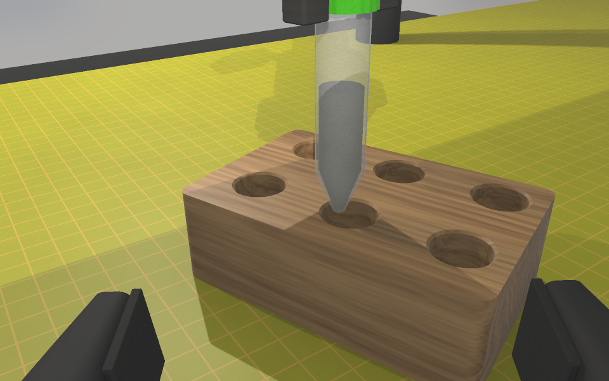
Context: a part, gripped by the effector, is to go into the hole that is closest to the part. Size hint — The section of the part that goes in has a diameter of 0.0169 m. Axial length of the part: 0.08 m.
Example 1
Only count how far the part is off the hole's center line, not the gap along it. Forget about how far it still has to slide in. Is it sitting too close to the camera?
No
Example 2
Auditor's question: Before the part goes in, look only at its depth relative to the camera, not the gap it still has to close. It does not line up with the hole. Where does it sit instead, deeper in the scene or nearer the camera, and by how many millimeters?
Deeper in the scene, 1.4 mm
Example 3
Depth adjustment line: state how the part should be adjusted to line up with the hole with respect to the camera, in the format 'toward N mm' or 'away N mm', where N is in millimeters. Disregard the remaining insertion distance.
toward 1.4 mm
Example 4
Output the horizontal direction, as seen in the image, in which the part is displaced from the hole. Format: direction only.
left
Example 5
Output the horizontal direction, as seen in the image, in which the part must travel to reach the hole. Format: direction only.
right
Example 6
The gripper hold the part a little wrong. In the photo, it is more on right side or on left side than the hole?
Left side
